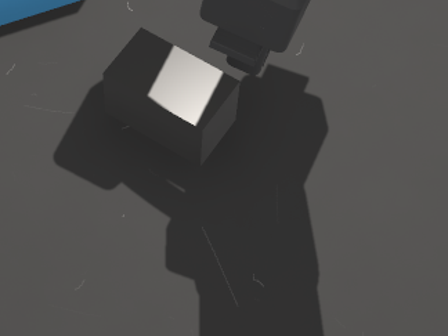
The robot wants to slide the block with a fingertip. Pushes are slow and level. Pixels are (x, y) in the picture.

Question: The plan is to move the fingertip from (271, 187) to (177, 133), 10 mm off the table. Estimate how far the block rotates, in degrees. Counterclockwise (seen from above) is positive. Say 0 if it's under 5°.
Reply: -12
